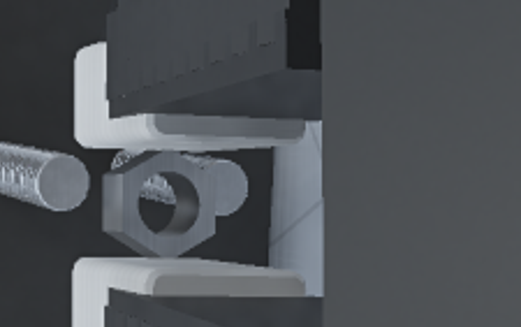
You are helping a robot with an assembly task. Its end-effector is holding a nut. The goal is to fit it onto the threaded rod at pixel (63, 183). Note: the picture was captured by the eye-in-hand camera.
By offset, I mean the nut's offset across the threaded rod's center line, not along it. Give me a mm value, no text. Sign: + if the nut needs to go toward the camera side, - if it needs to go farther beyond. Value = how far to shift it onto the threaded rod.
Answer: 9
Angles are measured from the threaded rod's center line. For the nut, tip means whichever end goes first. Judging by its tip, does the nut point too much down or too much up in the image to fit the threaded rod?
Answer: down
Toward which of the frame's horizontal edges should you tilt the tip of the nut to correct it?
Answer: Toward the top edge
